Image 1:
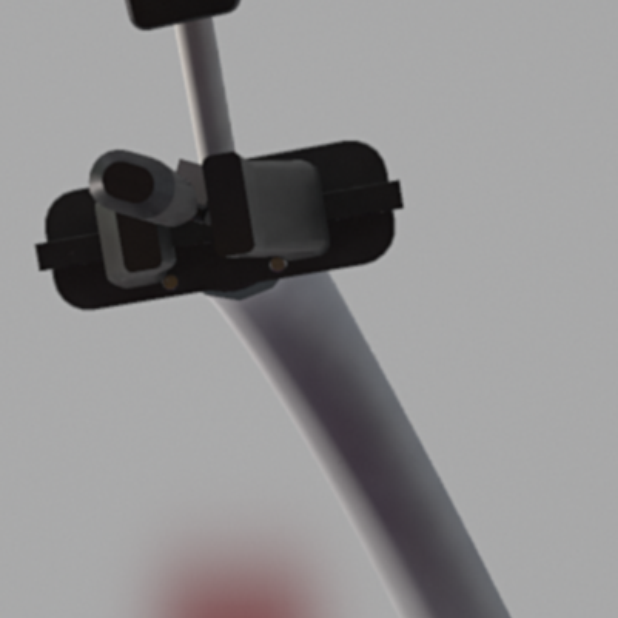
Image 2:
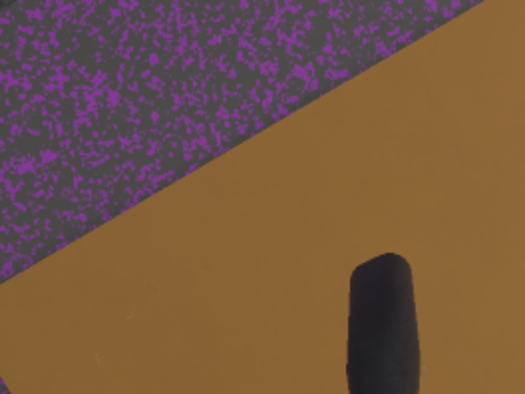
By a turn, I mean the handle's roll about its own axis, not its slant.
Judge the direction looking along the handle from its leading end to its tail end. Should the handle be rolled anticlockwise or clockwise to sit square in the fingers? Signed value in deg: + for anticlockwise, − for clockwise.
+26
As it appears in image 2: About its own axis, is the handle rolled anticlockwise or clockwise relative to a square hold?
Anticlockwise
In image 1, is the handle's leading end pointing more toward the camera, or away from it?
Toward
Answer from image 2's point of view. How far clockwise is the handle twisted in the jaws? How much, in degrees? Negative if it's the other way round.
-26
